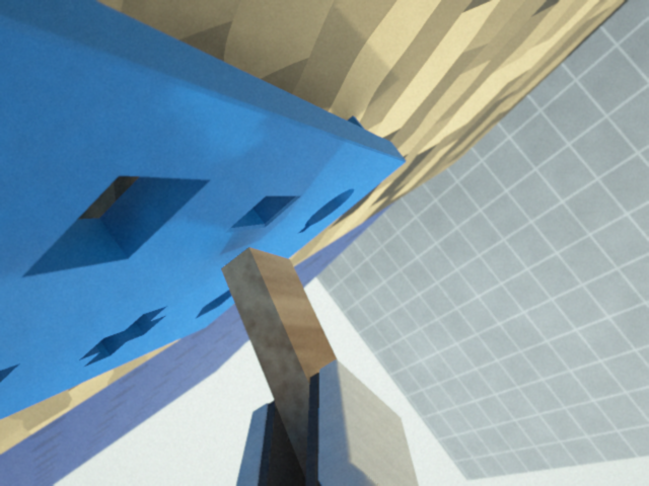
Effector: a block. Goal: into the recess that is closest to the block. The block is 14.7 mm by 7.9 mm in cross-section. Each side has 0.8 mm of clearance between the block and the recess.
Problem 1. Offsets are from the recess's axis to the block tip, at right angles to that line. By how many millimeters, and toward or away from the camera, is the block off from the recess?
12 mm away from the camera.

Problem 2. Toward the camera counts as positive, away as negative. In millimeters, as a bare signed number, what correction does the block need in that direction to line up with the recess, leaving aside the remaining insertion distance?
12

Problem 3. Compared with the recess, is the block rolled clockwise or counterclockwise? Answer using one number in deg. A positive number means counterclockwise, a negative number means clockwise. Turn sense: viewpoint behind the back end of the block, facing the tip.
0

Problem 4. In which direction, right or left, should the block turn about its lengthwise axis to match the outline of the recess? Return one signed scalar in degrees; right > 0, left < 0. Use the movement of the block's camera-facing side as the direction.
0

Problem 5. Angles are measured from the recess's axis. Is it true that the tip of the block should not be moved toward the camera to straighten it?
No

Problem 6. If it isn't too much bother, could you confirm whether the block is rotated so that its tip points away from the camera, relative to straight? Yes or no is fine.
Yes

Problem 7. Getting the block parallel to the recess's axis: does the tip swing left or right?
Left

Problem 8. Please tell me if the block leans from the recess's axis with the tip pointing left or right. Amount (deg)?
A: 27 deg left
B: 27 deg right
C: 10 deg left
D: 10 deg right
D

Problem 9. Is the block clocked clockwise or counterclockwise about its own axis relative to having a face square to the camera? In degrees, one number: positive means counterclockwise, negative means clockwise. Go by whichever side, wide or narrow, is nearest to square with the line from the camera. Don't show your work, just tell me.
29
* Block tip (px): [256, 263]
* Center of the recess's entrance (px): [265, 213]
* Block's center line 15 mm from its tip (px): [284, 325]
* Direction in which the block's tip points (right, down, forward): [-0.42, -0.82, 0.40]
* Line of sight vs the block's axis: 64 deg
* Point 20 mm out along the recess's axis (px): [327, 297]
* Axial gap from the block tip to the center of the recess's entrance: 5 mm
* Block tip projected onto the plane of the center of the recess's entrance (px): [243, 245]
